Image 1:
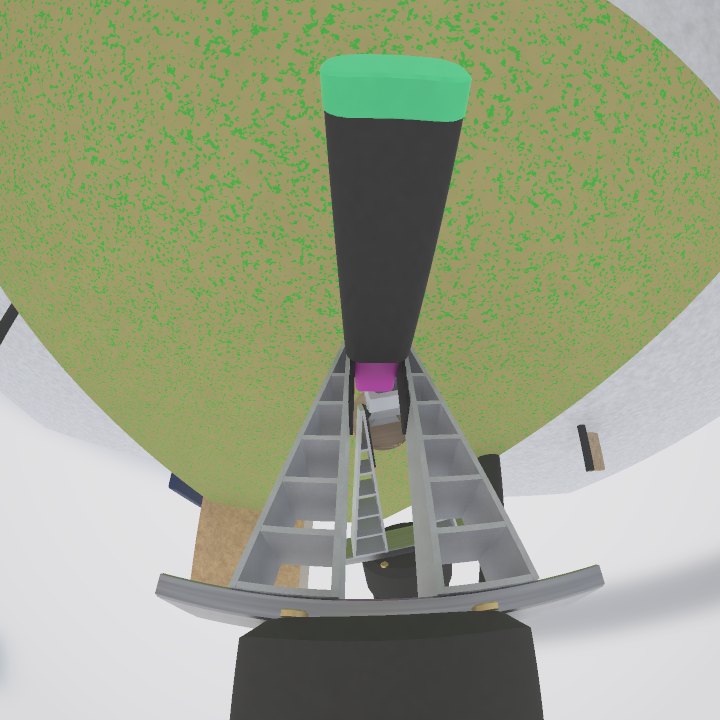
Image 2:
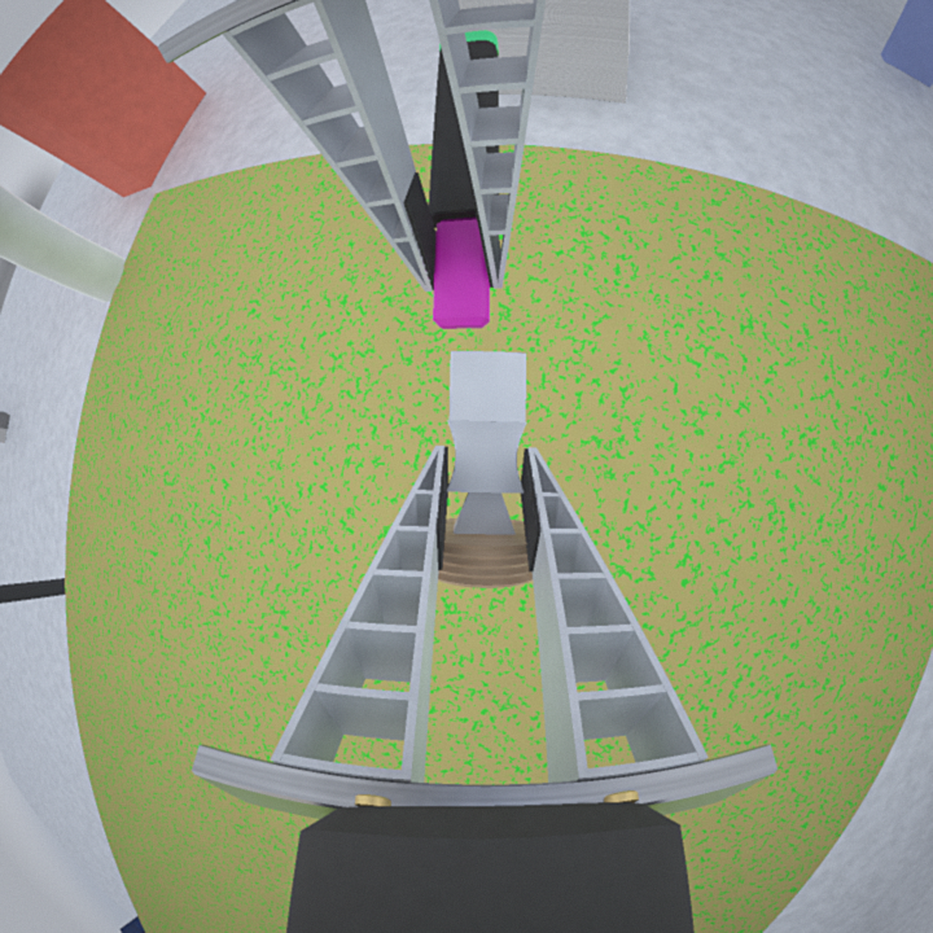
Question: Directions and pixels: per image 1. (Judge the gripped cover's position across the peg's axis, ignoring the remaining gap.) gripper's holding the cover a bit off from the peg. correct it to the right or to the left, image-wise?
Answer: to the left

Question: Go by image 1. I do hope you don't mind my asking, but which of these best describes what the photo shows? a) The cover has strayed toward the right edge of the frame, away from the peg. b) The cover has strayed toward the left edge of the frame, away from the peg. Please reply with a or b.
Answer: a

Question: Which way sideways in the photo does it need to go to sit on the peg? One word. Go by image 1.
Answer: left

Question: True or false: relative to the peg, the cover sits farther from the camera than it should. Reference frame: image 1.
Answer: True

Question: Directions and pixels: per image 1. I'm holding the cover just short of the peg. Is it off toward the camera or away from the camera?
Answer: It's off away from the camera.
